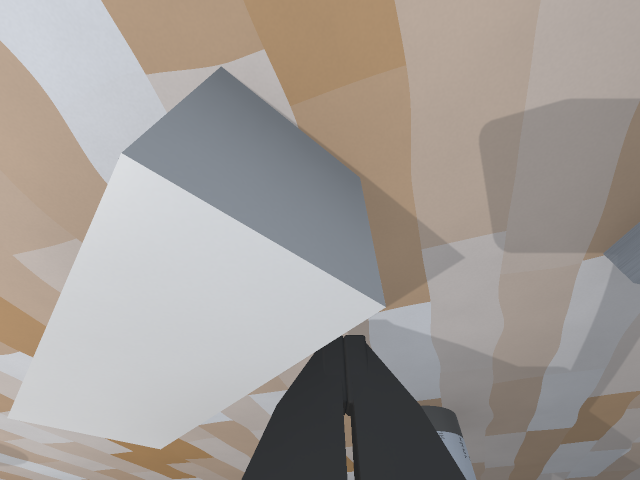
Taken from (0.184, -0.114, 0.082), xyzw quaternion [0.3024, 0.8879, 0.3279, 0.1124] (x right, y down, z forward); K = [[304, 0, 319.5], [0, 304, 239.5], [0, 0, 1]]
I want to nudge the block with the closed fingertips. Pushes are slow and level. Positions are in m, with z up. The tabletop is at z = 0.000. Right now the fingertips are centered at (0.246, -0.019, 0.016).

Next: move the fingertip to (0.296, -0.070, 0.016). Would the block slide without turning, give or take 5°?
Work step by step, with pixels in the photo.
The push goes from (342, 342) to (160, 329).
In the photo, it goes mostly left.
The center of mass is at (184, 297). Projected to the push's height, it's at (193, 276).
The push's line passes below the center of mass.
Pushing left, below the center of mass, turns it clockwise.
Answer: No.

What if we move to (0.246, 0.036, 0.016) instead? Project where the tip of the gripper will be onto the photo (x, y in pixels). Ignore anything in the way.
(405, 390)

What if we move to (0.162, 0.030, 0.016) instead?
(598, 325)
